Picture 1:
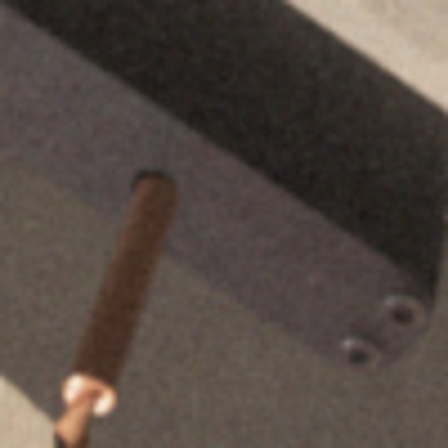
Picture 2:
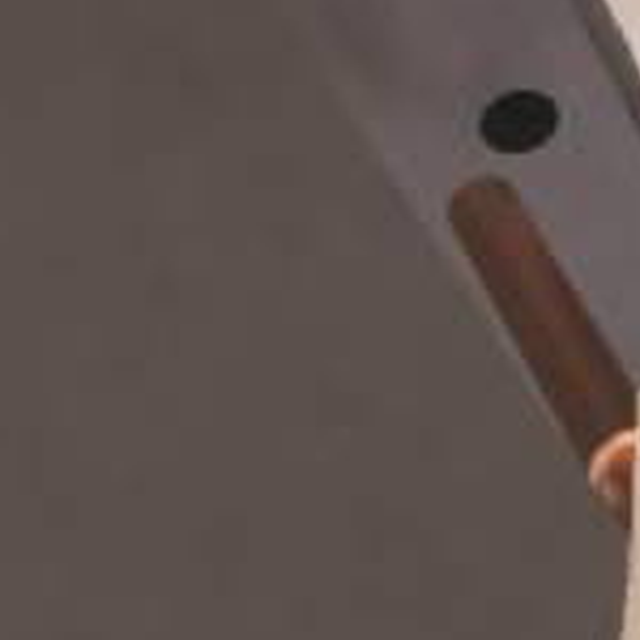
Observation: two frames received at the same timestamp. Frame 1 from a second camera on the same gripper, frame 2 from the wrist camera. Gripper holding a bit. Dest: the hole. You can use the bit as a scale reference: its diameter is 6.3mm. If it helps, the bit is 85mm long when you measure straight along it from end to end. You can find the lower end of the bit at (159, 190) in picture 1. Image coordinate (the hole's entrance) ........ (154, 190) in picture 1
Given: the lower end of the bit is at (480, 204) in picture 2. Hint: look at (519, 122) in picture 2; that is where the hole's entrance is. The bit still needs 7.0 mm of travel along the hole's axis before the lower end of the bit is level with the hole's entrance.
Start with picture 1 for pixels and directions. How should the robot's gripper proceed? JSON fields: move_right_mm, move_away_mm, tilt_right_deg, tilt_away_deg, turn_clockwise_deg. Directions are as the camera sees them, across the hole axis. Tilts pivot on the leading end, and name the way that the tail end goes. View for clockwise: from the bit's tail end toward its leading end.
{"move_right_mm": -0.6, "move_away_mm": 5.5, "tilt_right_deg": -4, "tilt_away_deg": -9, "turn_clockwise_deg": 0}
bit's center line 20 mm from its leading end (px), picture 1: (123, 293)
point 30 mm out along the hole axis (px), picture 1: (97, 314)
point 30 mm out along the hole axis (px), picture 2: (602, 360)
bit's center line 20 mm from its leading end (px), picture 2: (555, 333)
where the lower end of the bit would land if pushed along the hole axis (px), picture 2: (464, 152)
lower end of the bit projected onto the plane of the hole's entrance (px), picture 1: (171, 163)
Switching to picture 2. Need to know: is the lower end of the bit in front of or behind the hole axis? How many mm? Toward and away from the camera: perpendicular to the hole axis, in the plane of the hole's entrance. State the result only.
1 mm behind
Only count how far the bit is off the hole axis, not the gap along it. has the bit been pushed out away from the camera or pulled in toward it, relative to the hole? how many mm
pushed out away from the camera, 1 mm
